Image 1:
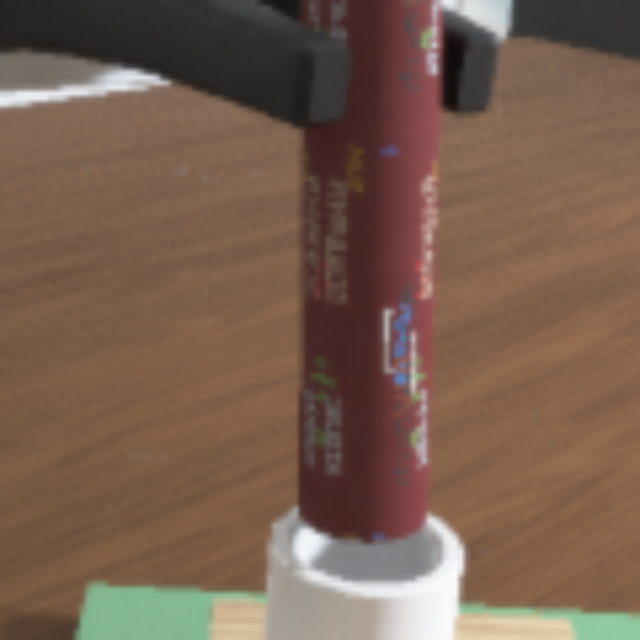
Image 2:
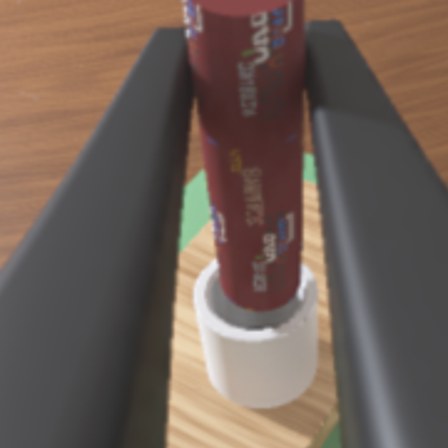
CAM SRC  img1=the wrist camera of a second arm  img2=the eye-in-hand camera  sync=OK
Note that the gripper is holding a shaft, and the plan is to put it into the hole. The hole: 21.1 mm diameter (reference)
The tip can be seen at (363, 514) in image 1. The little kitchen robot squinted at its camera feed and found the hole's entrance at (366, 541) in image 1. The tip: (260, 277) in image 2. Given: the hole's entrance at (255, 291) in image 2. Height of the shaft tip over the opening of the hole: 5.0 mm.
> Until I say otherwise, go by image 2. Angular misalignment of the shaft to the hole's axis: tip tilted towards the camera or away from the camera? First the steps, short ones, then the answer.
Tip at (260, 277)
50 mm back along its center line: (252, 131)
If it were straight, that would be at (248, 111)
The difference has a component of 19.2 px towards the camera
At about 3.57 px/mm, that's 19.2 / 3.57 = 5.4 mm
Its top leans asin(5.4 / 50) = 6° that way, so its tip points away from the camera
So: Away
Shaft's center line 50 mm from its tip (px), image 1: (369, 174)
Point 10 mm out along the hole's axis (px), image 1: (372, 481)
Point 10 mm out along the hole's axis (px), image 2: (253, 265)
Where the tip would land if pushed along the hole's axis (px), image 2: (261, 290)
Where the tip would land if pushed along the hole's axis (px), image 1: (360, 545)
